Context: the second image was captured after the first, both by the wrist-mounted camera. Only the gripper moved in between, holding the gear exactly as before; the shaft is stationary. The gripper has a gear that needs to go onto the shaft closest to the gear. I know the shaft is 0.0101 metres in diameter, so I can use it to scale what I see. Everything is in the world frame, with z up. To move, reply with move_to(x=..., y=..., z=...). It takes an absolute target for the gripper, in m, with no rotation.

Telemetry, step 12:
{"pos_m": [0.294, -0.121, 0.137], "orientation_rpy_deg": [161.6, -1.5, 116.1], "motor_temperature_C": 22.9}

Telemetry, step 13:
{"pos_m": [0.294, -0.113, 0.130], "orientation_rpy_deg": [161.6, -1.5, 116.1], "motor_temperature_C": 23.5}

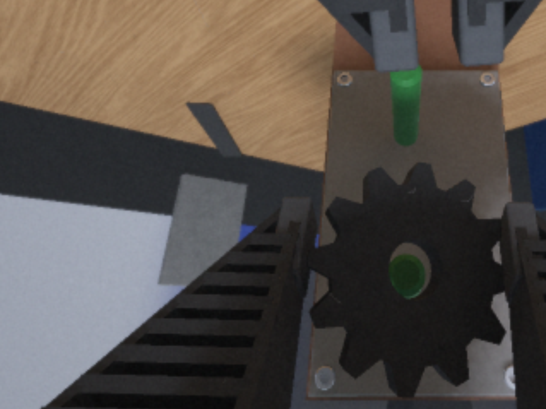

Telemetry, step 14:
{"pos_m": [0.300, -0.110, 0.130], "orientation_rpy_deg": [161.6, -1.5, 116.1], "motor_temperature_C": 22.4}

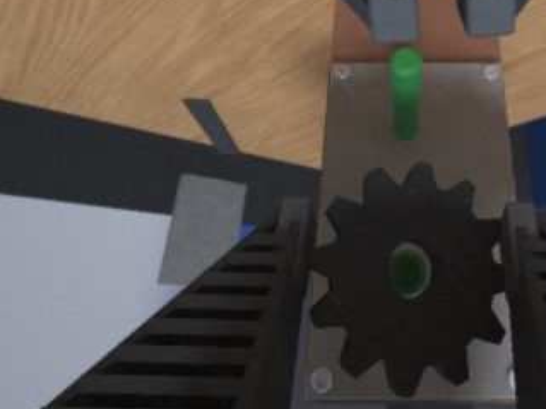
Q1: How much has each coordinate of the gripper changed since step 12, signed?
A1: [0.006, 0.011, -0.007]
